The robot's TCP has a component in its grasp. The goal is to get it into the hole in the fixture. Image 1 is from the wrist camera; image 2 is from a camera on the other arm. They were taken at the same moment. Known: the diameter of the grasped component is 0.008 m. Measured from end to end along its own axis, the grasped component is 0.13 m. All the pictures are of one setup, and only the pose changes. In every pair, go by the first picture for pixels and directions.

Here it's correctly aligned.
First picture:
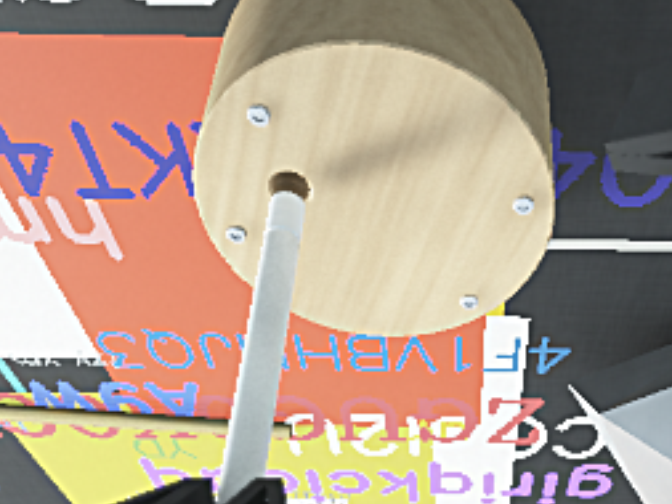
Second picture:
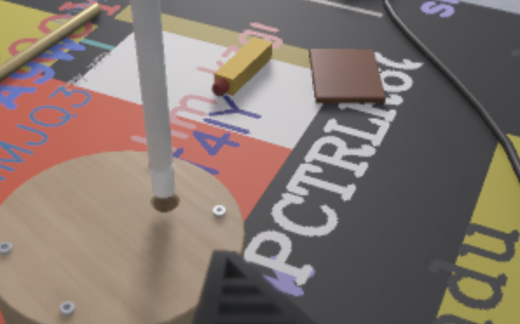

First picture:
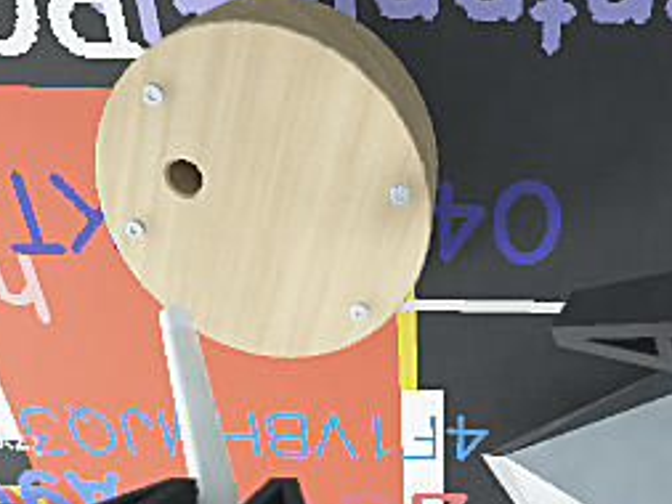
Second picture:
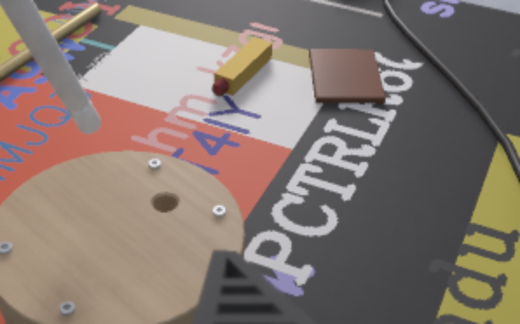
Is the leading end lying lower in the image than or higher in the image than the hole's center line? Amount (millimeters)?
27.3 mm lower

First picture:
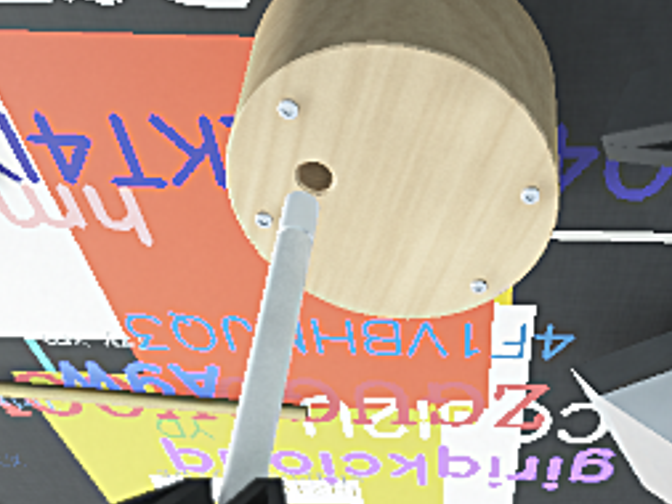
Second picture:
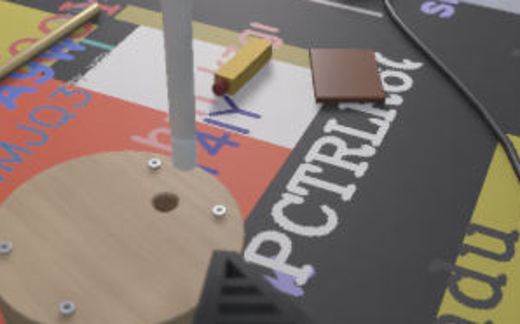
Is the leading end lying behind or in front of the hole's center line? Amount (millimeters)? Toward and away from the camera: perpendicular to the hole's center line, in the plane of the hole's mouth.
9.4 mm in front
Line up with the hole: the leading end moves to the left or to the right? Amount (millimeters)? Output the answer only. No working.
1.9 mm right

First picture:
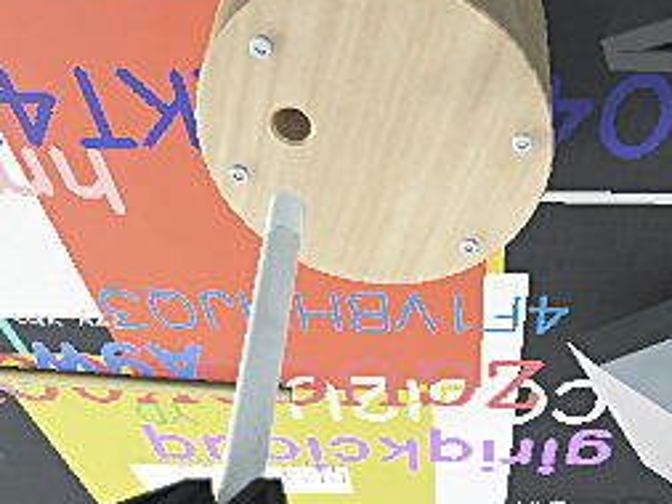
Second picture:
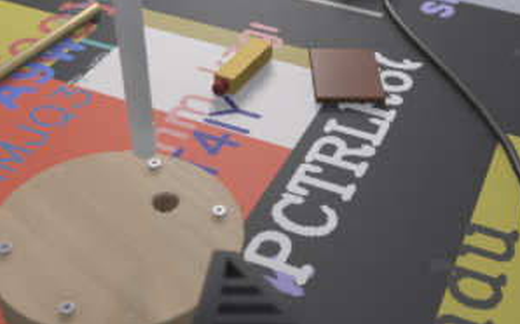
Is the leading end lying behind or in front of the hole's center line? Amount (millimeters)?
5.3 mm behind
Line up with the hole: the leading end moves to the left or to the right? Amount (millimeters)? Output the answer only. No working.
2.1 mm left
